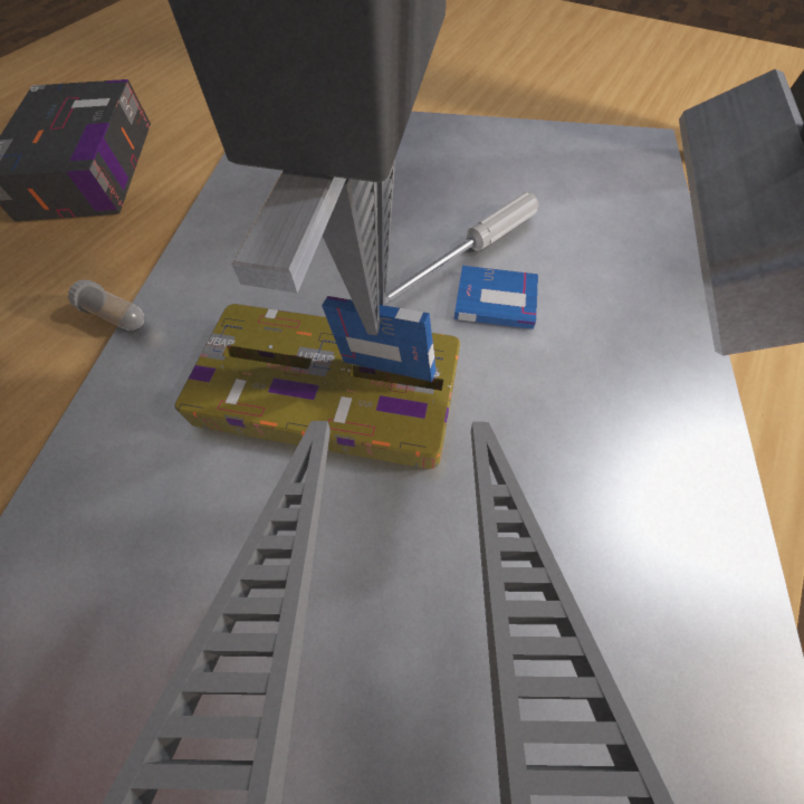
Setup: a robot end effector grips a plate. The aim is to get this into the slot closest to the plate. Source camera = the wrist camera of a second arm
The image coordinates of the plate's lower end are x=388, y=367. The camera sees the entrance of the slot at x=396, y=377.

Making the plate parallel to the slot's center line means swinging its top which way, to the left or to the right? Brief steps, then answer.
Lower end at x=388, y=367
20 mm back along its center line: x=381, y=340
If it were straight, that would be at x=386, y=342
The difference has a component of 4.3 px to the left
At about 2.15 px/mm, that's 4.3 / 2.15 = 2.0 mm
Its top leans asin(2.0 / 20) = 6° that way, so its lower end points to the right
Answer: right

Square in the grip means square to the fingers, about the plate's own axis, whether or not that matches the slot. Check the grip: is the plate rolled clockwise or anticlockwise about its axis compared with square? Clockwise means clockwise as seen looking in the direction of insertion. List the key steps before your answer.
Across its lower end, its midline runs from x=346, y=357 to x=433, y=376
Square in the fingers, that would run from x=343, y=363 to x=435, y=371
So it's rolled about 8° clockwise
Answer: clockwise

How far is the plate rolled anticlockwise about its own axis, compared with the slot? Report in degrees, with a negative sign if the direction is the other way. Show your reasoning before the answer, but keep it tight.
Across its lower end, its midline runs from x=346, y=357 to x=433, y=376
Matched to the slot, that would run from x=343, y=363 to x=435, y=371
So it's rolled about 8° clockwise
Answer: -8

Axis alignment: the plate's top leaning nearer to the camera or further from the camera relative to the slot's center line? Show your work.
If it were straight, the plate would be seen about 35° from end-on
It's seen about 40° from end-on
Its top leans 40 - 35 = 5° further from the camera, so its lower end points nearer to the camera
Answer: further

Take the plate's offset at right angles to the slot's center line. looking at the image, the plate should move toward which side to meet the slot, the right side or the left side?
the right side

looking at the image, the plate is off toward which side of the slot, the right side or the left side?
the left side
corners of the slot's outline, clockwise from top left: x=352, y=364, x=443, y=379, x=441, y=390, x=348, y=375
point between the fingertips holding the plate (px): x=376, y=321
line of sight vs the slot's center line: 33°
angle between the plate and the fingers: 8°
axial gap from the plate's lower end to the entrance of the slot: 6.6 mm
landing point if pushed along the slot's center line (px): x=389, y=374
